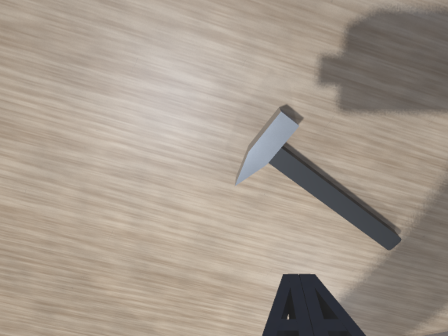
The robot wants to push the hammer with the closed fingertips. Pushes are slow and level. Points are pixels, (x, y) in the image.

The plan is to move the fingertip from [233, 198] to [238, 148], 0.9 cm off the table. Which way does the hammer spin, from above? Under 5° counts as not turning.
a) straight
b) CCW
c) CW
c
